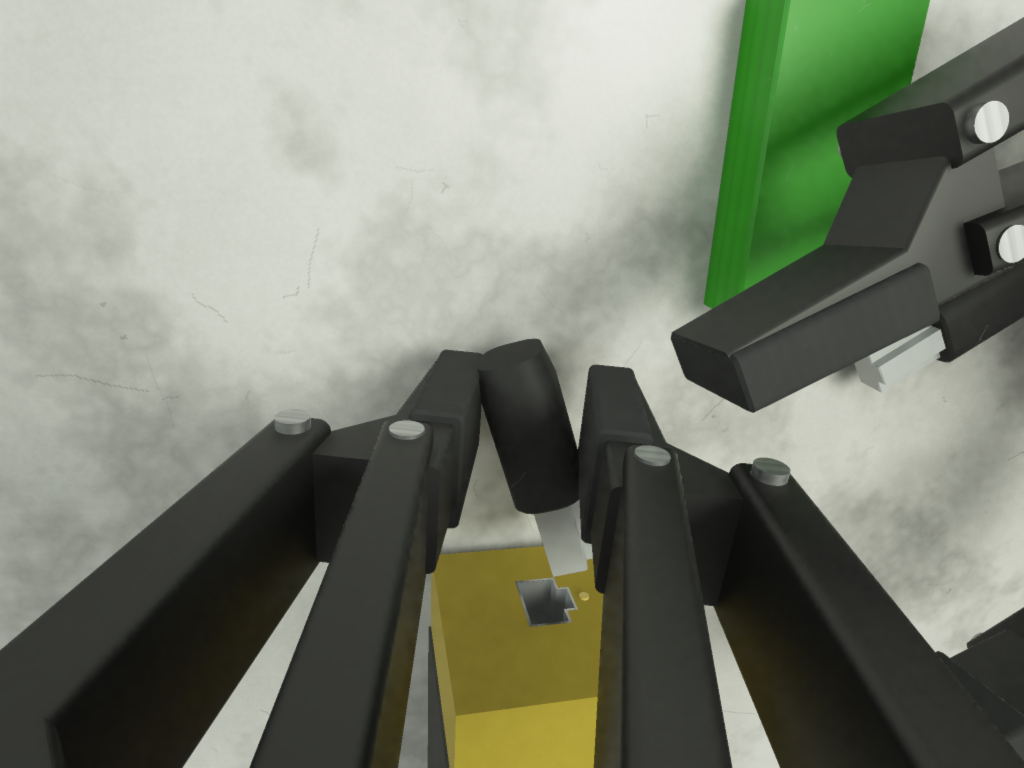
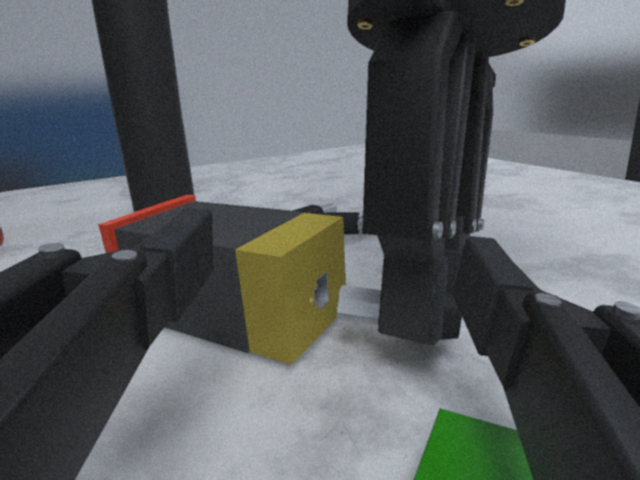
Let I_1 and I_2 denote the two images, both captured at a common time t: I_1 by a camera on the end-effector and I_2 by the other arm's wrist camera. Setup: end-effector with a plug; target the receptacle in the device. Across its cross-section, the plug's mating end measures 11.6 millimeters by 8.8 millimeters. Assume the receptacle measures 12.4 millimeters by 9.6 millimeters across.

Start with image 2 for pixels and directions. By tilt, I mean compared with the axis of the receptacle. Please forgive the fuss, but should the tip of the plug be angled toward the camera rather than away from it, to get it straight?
No
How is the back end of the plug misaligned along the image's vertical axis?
Tilted up
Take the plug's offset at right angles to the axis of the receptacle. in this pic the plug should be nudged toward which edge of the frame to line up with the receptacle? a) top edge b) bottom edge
a
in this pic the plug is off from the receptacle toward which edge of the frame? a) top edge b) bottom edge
b
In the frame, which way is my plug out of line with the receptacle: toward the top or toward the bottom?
bottom
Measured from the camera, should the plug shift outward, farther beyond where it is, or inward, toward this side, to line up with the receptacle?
Outward
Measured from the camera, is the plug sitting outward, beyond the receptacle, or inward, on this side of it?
Inward
